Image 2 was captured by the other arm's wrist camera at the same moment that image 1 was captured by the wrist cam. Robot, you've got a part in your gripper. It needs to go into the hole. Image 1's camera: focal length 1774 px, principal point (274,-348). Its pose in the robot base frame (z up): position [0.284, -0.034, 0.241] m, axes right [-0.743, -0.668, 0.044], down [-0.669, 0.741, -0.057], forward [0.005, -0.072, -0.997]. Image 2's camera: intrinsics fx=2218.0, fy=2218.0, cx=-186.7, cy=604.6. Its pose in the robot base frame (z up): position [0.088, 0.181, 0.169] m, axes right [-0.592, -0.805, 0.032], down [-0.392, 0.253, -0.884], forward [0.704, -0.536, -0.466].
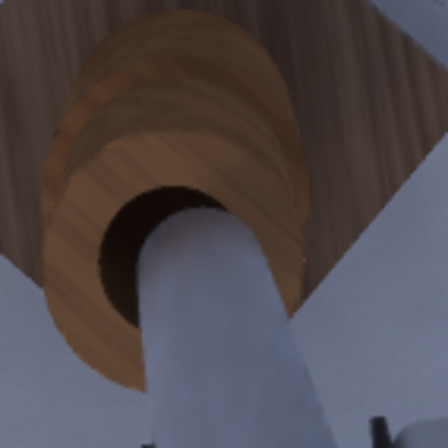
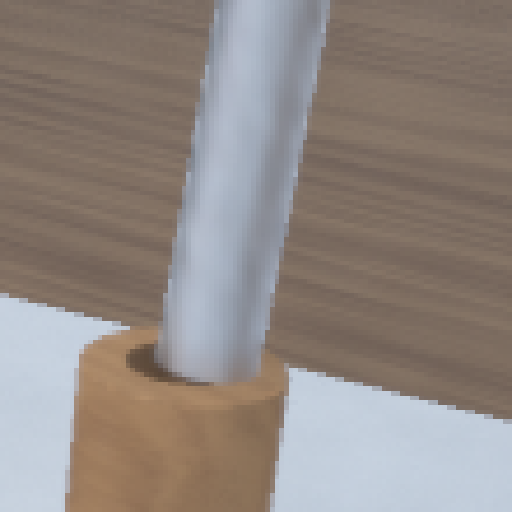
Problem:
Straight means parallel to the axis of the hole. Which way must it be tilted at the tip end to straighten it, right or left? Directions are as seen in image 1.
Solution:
right

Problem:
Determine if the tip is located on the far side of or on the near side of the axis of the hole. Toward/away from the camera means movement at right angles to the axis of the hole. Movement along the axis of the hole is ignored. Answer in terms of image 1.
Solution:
Far side

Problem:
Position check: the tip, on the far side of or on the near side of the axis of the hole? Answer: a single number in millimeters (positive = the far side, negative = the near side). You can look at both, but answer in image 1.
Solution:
1

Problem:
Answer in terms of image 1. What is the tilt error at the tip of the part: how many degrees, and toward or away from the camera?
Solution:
2° away from the camera

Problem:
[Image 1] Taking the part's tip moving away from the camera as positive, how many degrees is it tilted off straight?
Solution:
2°

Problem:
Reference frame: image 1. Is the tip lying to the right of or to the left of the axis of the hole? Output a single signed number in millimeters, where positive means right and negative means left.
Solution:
3
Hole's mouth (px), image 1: (173,261)
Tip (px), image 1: (201,273)
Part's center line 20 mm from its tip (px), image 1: (216,338)
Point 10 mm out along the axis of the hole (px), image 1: (171,294)
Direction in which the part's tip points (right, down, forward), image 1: [-0.10, 0.09, 0.99]
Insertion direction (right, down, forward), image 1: [-0.04, 0.06, 1.00]
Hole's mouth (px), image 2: (183,363)
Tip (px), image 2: (206,364)
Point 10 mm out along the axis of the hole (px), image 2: (193,281)
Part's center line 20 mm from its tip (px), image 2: (237,195)
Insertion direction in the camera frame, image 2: [-0.03, 0.88, 0.47]
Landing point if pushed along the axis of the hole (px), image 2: (206,368)
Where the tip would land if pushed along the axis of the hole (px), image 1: (201,271)
